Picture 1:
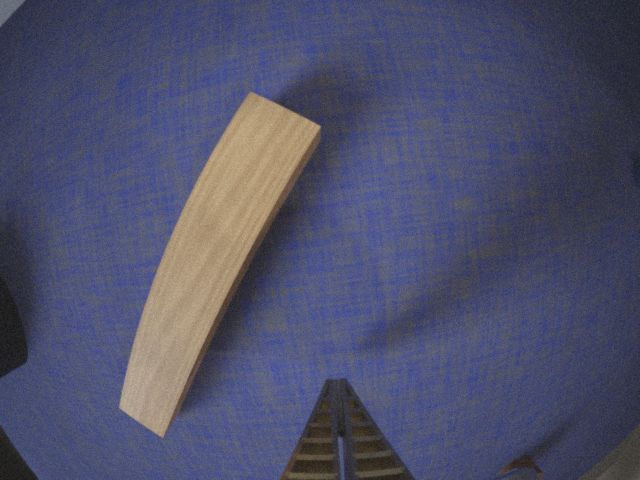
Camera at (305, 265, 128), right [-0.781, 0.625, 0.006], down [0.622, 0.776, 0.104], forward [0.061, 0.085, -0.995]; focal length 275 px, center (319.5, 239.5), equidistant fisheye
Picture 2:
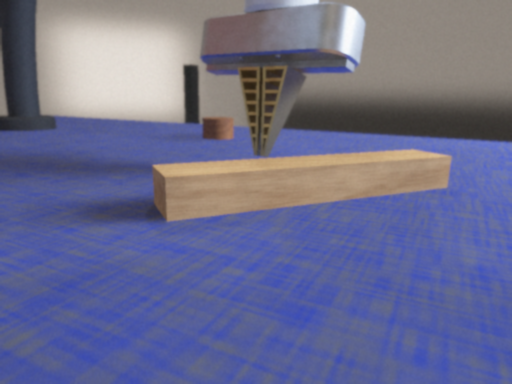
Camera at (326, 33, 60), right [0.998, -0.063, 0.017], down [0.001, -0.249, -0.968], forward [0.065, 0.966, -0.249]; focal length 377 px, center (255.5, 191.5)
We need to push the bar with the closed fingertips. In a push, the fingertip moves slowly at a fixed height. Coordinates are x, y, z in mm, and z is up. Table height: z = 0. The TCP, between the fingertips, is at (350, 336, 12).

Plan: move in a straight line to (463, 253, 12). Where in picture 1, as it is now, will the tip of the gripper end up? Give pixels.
(109, 363)

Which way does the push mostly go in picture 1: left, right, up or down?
left

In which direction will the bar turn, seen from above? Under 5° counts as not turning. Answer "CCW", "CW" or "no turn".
CW
